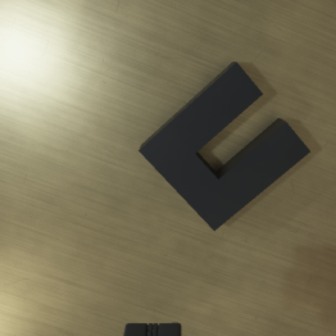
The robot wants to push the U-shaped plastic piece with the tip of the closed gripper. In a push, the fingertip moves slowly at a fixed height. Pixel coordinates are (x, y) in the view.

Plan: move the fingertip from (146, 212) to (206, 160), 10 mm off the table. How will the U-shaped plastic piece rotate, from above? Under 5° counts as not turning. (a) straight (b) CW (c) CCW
a
